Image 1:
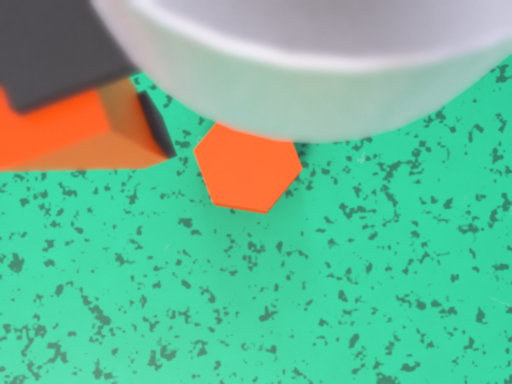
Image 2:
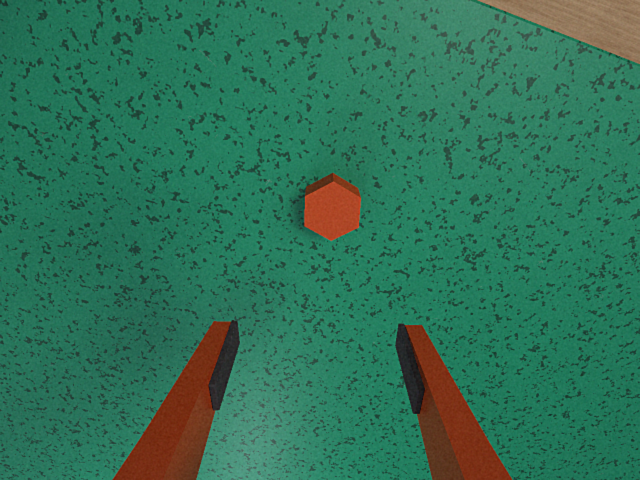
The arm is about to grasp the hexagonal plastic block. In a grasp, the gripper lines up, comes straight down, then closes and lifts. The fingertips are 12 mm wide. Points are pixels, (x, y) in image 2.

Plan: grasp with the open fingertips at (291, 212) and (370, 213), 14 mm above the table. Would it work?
Yes.
